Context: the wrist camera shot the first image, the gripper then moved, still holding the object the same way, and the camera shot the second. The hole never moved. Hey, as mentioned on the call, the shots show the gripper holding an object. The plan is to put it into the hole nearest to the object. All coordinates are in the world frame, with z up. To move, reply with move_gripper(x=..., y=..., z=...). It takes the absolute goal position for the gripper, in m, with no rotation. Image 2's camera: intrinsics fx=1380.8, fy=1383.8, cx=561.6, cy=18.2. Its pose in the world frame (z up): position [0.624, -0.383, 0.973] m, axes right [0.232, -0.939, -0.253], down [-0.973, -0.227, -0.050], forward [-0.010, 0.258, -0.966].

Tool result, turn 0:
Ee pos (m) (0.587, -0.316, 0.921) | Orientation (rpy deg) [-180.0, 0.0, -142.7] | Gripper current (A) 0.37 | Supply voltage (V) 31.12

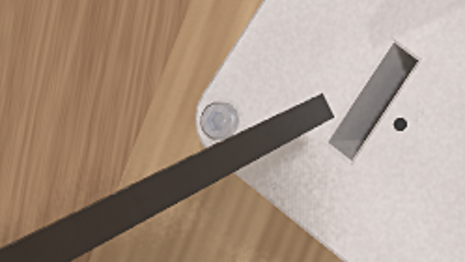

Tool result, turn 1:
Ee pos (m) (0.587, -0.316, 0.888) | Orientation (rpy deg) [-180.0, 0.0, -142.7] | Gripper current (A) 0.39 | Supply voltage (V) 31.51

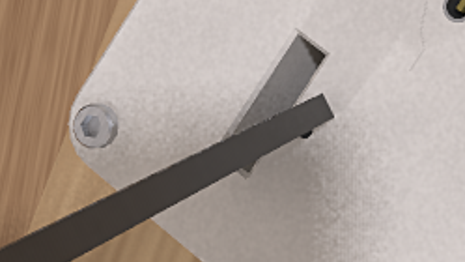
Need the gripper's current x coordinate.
0.587 m

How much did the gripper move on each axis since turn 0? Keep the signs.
(0.000, 0.000, -0.033)

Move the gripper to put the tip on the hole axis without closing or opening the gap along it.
move_gripper(x=0.590, y=-0.314, z=0.888)

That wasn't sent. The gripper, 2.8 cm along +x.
move_gripper(x=0.615, y=-0.316, z=0.888)
